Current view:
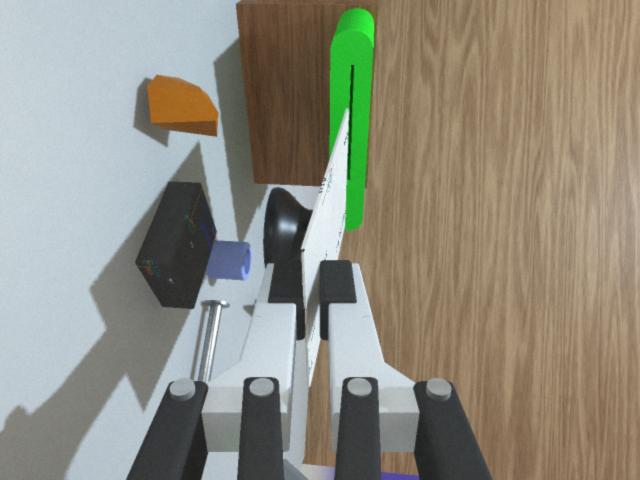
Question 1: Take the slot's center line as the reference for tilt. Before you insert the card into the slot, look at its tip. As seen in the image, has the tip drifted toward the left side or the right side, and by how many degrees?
The right side, 4 degrees
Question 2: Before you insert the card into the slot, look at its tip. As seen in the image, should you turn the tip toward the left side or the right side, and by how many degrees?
The left side, 4 degrees
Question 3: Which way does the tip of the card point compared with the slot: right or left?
Right
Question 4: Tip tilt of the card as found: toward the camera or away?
As found, the tip is tilted 2° toward the camera.
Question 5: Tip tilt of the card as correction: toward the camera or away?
As correction, the tip should be tilted 2° away from the camera.
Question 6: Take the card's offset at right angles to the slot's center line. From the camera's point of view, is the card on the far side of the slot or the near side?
The far side
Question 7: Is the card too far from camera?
Yes
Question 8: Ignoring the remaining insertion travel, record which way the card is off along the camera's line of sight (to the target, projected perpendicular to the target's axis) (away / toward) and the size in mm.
Away, 7.3 mm
